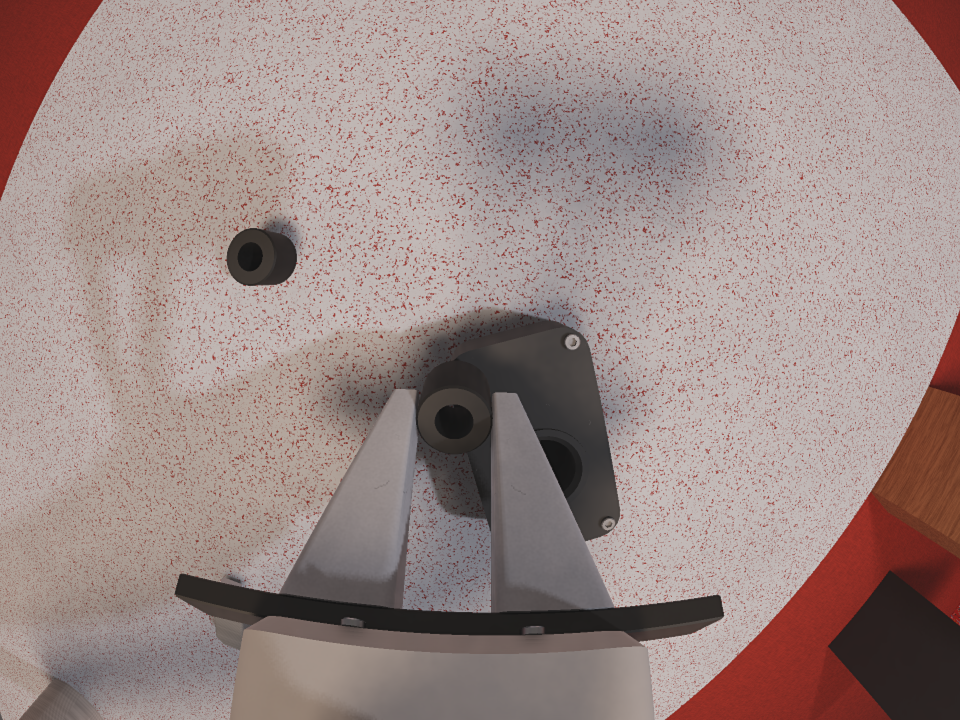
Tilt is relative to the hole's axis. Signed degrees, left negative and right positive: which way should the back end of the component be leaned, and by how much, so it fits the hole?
+2°
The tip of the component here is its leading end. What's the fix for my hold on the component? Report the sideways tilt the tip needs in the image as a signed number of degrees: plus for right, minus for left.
-2°
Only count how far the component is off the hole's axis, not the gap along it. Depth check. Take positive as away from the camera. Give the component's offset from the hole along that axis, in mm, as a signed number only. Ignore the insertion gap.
-34.9
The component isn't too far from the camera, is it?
No, it isn't.
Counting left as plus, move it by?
-22.9 mm
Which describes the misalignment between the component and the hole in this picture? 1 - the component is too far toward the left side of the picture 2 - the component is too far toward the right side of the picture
1
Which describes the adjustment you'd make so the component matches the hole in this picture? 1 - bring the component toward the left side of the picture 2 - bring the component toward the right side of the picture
2
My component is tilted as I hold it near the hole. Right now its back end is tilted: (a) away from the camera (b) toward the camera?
a
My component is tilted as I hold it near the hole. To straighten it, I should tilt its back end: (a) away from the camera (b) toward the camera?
b
